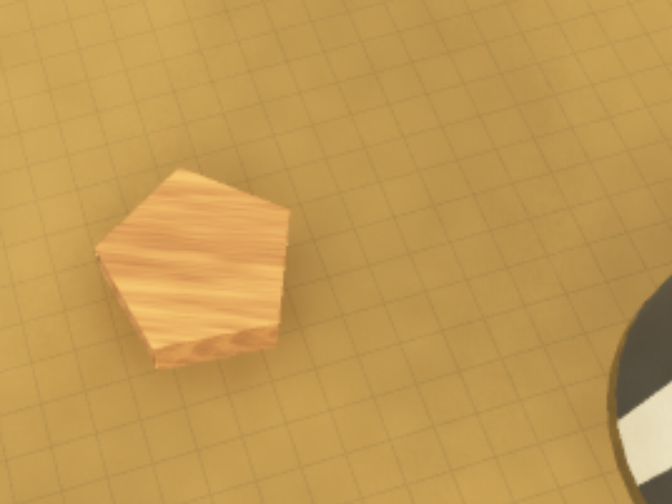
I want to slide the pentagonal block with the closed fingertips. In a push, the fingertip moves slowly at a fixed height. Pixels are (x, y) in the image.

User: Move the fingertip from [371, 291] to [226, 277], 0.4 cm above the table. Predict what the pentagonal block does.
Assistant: It slides along with almost no turn.
